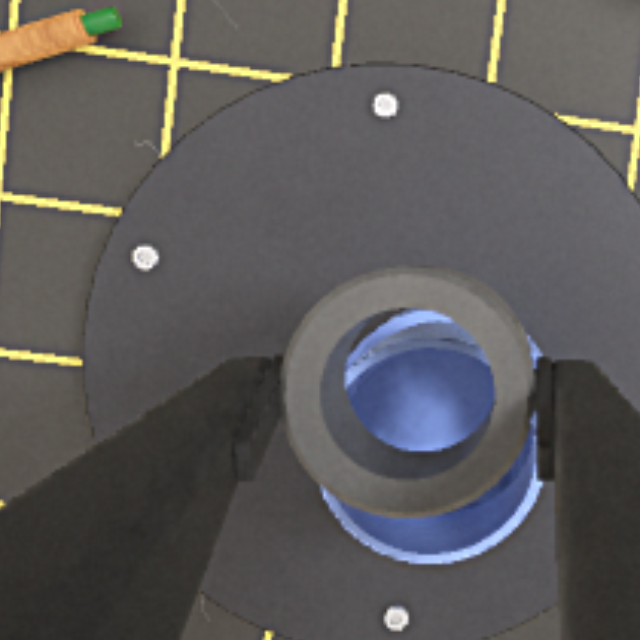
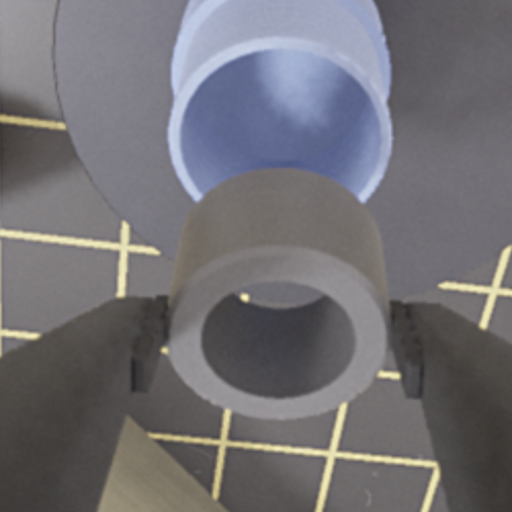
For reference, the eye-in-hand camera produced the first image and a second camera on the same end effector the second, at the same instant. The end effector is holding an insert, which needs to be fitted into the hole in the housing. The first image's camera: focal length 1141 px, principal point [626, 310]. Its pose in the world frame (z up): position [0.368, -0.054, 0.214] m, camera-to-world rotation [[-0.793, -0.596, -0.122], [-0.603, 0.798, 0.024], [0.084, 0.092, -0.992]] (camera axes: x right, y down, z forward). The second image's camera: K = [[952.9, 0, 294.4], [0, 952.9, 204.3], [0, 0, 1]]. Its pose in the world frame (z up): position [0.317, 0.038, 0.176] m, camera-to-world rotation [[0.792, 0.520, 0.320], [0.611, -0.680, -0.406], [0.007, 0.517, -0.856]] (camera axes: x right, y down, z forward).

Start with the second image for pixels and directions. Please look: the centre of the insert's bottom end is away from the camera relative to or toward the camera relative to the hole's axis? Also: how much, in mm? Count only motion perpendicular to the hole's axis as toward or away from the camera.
Away, 13.0 mm
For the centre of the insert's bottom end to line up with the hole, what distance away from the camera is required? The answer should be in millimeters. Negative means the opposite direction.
-13.0
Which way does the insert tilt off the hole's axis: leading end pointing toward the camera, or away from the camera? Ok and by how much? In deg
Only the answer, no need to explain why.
Toward, 2°
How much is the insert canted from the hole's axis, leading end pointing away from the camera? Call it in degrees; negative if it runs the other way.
-2
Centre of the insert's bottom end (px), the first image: [422, 376]
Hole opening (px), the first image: [431, 452]
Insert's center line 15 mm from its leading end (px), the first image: [411, 389]
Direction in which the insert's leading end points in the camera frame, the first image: [-0.09, -0.05, 0.99]
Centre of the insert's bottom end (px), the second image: [280, 254]
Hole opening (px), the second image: [280, 143]
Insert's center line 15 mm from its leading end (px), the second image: [278, 319]
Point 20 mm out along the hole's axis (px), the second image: [279, 211]
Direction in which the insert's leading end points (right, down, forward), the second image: [0.00, -0.55, 0.83]
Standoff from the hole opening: 11.2 mm
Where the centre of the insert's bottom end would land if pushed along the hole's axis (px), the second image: [280, 215]
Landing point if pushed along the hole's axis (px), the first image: [429, 365]
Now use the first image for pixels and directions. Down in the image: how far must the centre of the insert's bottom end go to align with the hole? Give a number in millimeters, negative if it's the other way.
13.0
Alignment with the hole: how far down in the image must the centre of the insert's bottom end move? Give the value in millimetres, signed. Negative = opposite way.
13.0
